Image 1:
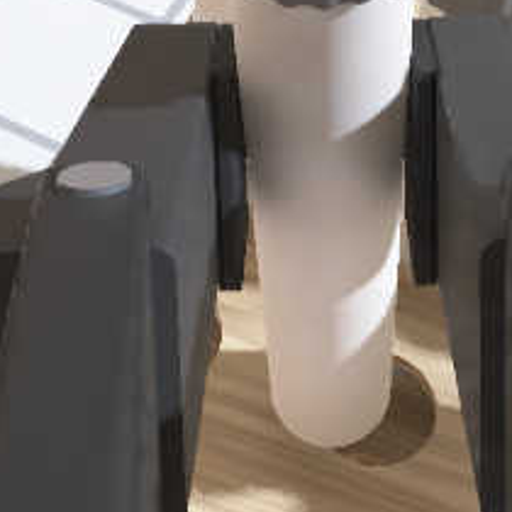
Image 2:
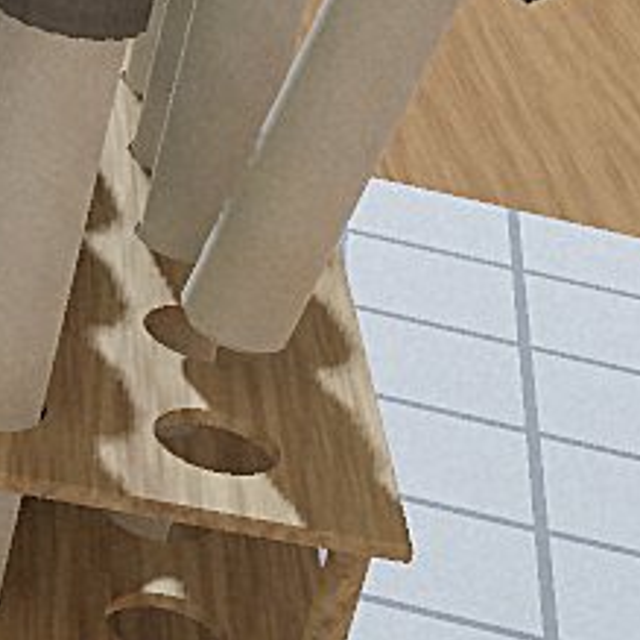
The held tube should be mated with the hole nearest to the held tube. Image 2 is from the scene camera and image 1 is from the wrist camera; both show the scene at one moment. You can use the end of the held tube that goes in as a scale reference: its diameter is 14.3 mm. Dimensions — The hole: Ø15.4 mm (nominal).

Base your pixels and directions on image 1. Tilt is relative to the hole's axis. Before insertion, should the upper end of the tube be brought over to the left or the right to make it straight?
right
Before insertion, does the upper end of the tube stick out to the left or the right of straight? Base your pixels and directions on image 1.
left
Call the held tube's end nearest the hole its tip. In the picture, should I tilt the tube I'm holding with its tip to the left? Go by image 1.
Yes
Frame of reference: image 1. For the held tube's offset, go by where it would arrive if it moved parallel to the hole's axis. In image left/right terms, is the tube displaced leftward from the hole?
Yes
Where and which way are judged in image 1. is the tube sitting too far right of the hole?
no
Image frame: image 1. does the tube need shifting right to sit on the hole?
yes
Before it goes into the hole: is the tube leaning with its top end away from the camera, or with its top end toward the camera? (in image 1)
toward
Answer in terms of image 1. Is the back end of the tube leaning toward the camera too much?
Yes
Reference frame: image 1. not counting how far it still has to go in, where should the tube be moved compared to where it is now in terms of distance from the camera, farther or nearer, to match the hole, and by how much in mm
farther, 1.3 mm
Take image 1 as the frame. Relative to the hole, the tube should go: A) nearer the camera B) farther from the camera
B
